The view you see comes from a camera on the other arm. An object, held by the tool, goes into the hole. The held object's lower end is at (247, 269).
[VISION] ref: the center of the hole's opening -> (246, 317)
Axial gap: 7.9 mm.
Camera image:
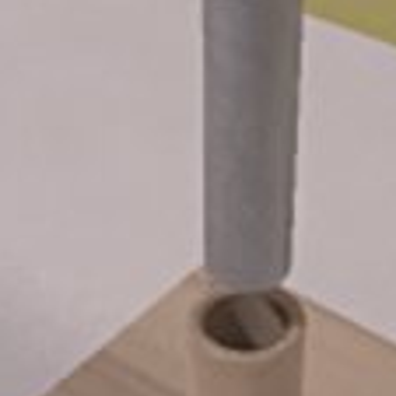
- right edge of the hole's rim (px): (290, 318)
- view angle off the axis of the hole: 47°
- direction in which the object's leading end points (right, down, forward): [-0.01, 0.68, 0.73]

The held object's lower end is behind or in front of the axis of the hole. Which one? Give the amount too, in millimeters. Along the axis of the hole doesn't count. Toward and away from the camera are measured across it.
0.1 mm in front
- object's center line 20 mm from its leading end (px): (250, 133)
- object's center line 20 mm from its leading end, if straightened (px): (250, 133)
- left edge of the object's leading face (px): (212, 268)

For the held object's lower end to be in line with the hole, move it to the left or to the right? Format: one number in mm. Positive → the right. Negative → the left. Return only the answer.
0.0

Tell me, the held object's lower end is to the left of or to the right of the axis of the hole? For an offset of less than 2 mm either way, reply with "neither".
neither
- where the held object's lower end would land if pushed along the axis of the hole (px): (246, 317)
